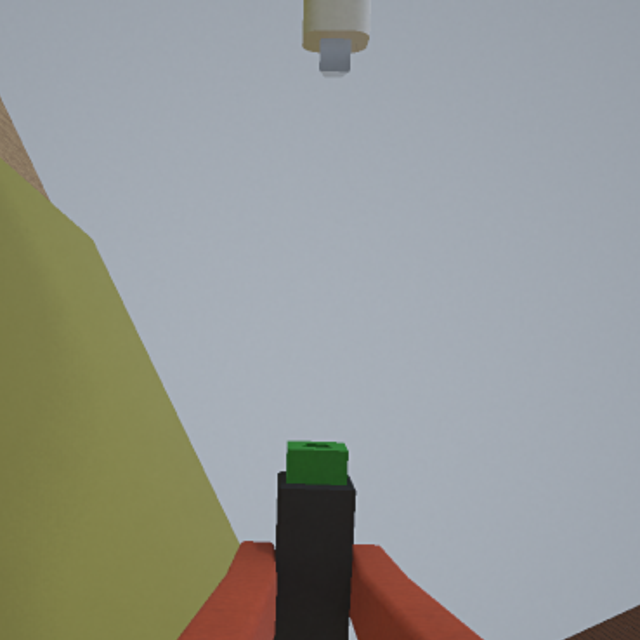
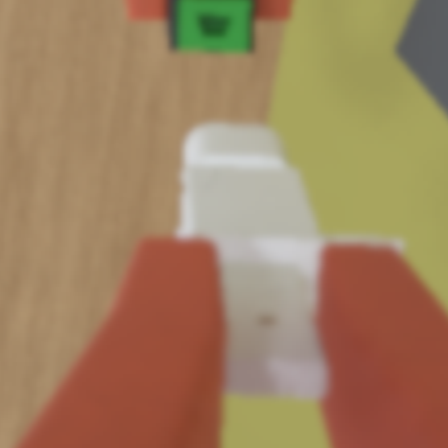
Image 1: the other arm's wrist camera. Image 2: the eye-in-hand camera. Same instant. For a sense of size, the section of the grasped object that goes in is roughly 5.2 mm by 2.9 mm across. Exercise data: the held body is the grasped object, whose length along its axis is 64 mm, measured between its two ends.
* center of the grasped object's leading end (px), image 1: [333, 74]
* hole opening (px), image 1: [316, 445]
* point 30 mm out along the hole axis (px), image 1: [324, 277]
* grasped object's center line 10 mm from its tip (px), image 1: [336, 11]
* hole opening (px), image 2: [214, 26]
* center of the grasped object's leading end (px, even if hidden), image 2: [231, 153]
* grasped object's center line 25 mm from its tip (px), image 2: [244, 220]
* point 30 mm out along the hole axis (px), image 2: [222, 67]
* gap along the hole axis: 64.1 mm
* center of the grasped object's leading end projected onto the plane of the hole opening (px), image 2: [211, 42]
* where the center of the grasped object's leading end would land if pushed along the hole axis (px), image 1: [317, 442]
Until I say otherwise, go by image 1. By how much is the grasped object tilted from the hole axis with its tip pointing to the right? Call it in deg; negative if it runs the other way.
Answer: 0
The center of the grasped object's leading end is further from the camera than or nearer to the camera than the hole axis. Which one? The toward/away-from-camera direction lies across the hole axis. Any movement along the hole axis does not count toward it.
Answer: further
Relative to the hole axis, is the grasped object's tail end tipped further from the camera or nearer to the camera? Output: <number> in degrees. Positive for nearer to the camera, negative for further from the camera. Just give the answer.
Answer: 0
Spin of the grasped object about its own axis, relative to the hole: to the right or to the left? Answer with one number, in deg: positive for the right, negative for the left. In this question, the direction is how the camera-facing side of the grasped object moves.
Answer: 0
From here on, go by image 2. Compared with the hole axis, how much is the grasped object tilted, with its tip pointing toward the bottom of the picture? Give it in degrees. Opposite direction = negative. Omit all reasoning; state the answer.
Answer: 0
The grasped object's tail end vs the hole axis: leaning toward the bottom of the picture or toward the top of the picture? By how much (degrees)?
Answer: 0°
